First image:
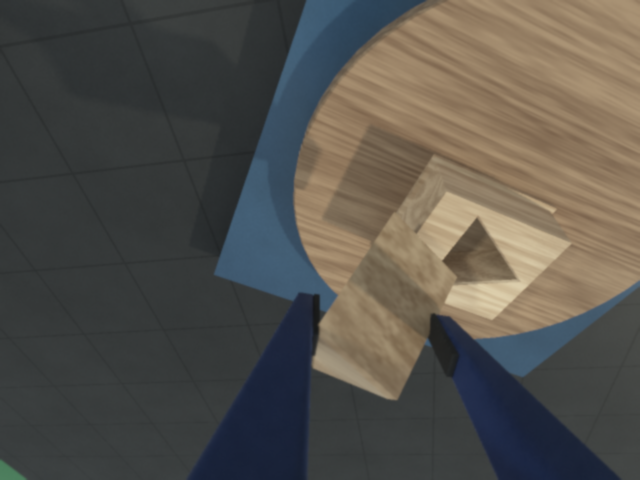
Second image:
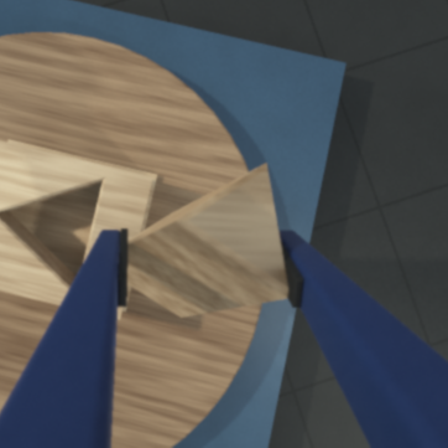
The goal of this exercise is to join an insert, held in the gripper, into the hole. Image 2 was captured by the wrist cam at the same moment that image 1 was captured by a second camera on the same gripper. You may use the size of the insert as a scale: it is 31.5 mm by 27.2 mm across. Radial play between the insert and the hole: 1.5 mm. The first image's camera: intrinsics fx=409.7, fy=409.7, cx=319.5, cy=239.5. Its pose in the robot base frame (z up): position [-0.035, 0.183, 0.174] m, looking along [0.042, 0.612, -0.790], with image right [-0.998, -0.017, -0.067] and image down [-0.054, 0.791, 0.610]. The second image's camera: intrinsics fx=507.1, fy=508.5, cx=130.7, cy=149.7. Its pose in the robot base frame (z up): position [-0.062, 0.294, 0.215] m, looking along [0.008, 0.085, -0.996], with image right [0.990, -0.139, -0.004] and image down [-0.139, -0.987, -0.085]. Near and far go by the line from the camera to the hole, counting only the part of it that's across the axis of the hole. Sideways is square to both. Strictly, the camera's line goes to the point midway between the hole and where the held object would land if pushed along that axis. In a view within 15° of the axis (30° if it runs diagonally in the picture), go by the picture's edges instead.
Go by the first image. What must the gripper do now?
Swing the insert's rear end 31 degrees right and 3 degrees closer to the camera, pivoting on its tip. Turn it 13 degrees clockwise, as seen from its rear end. Shift the insert 20.1 mm right and 22.9 mm farther from the camera. Then guide it straight in.

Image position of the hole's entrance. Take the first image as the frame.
[472, 263]

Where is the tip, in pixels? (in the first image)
[409, 249]

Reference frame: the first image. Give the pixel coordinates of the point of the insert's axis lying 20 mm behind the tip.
[384, 291]

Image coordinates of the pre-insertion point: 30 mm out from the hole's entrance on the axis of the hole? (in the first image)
[492, 322]

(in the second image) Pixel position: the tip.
[147, 263]

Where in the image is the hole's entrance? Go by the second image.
[57, 228]

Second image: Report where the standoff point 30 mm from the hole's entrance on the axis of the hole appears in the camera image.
[40, 236]

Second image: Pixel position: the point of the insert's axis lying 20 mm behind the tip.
[181, 250]

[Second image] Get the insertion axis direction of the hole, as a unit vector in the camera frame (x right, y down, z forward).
[0.00, 0.09, 1.00]

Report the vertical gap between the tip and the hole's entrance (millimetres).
10.7

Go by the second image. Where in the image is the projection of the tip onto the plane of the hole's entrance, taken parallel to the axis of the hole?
[146, 259]

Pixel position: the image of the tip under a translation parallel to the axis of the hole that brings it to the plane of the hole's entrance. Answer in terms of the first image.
[406, 231]

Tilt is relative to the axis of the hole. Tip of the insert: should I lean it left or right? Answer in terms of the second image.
Right.

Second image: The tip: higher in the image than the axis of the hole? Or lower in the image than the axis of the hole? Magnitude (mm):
9.8 mm lower

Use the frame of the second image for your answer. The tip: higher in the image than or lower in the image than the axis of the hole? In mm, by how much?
9.8 mm lower
